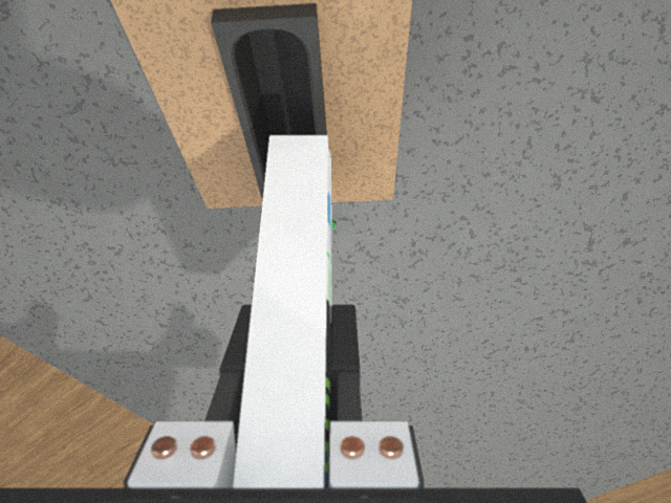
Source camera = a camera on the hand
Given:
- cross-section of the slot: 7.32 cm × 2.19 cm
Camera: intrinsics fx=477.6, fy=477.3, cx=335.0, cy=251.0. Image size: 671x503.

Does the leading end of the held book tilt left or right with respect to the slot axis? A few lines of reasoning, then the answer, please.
Leading end at [304, 204]
50 mm back along its center line: [299, 323]
If it were straight, that would be at [304, 324]
The difference has a component of 4.6 px left
At about 3.0 px/mm, that's 4.6 / 3.0 = 1.5 mm
Its back end leans asin(1.5 / 50) = 2° that way, so its leading end points right
Final answer: Right

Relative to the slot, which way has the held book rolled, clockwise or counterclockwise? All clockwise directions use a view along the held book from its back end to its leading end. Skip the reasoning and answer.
Clockwise

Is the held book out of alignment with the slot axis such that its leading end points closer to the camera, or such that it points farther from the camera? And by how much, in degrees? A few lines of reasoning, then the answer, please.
Leading end at [304, 204]
50 mm back along its center line: [299, 323]
If it were straight, that would be at [304, 324]
The difference has a component of 1.5 px closer to the camera
At about 1.16 px/mm, that's 1.5 / 1.16 = 1.3 mm
Its back end leans asin(1.3 / 50) = 1° that way, so its leading end points farther from the camera
Final answer: Farther, 1 degree

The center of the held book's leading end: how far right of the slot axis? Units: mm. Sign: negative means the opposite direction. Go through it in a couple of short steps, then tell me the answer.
Leading end at [304, 204], slot at [283, 126]
Gap along the axis ≈ 13.0 mm
Pushed straight in, it lands at [304, 178]
Its miss has a component of 22.5 px right
Scale that way ≈ 2.66 px/mm
Offset = 22.5 / 2.66 = 8.5 mm
Final answer: 8.5

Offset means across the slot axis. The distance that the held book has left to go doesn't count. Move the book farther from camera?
No
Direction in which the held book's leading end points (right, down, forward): [0.00, -0.84, 0.54]
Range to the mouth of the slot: 17.5 cm
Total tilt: 2 degrees
